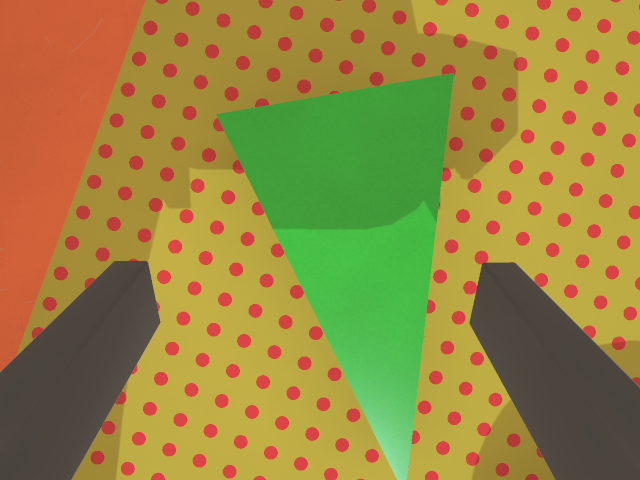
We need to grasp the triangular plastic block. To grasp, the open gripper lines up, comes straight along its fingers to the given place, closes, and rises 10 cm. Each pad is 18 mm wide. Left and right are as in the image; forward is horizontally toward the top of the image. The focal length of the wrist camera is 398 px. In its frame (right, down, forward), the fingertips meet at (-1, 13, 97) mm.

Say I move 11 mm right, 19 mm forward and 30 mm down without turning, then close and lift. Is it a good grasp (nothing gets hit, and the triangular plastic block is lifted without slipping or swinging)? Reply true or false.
true
